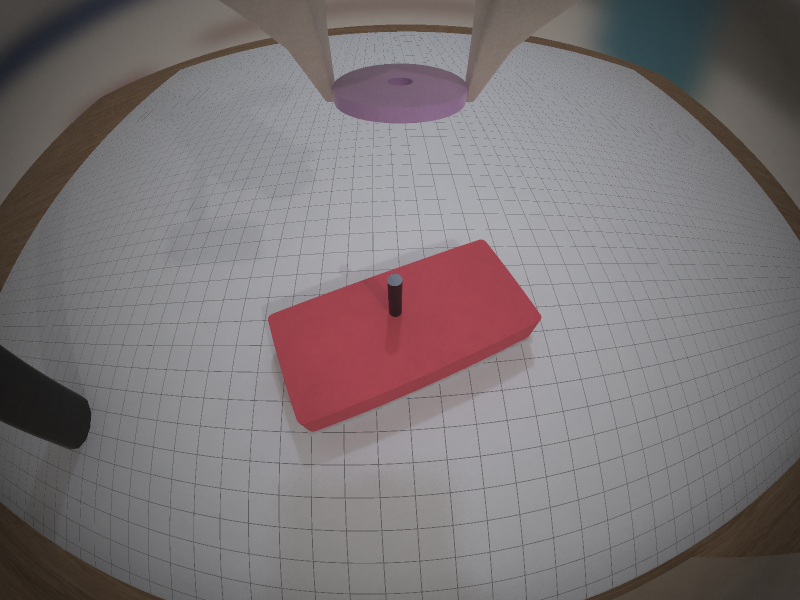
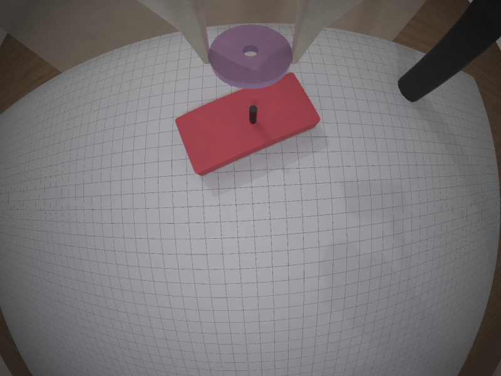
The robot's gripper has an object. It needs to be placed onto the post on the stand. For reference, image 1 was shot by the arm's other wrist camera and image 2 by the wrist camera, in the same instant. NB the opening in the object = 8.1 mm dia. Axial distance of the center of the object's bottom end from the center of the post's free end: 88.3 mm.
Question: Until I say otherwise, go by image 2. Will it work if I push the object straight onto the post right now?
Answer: No. Move the object 2.4 mm right and 10.1 mm farther from the camera. Then slide it straight on.
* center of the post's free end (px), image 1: (394, 279)
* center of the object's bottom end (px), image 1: (399, 95)
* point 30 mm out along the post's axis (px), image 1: (393, 237)
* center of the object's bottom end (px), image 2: (250, 56)
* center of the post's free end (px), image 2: (253, 108)
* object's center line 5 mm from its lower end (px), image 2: (250, 50)
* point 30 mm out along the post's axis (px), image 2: (253, 93)
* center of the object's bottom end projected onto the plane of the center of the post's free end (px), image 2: (250, 118)
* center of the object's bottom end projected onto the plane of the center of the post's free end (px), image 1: (399, 263)
